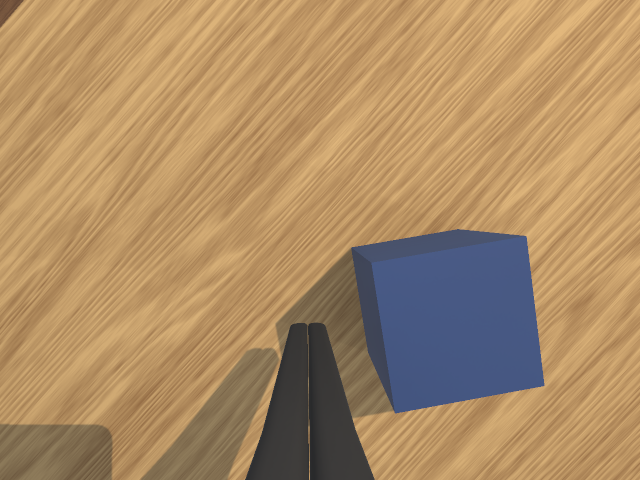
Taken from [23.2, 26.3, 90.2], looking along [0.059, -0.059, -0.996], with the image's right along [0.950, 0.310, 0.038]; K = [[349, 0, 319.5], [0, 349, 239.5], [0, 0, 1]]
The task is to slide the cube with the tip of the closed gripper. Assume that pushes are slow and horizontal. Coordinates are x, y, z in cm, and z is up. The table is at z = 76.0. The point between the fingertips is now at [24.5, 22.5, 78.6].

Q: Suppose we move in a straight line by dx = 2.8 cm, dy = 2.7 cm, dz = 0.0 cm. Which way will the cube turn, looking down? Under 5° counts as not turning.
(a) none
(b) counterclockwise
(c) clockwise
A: c
